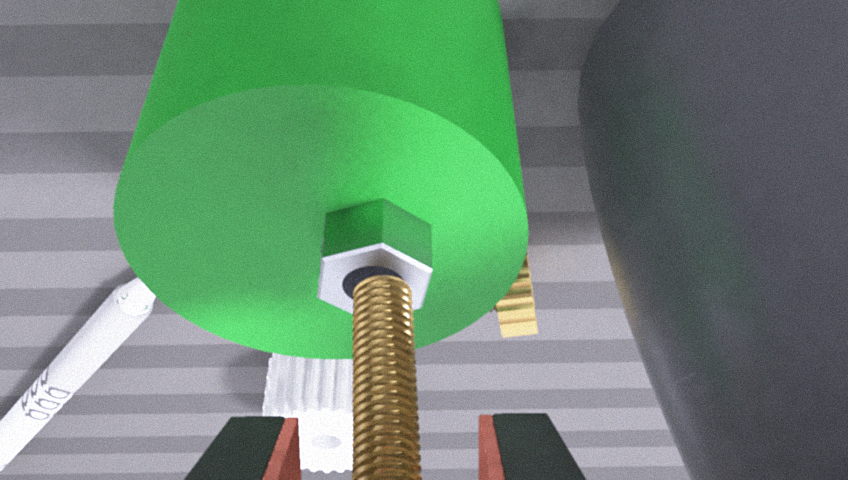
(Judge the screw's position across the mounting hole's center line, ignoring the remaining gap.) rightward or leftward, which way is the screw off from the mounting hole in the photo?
rightward
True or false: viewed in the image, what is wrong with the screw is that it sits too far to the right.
True
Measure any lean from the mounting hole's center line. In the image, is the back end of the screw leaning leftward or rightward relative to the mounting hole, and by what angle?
Rightward, 2°
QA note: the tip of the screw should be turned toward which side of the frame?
Right
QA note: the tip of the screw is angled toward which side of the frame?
Left
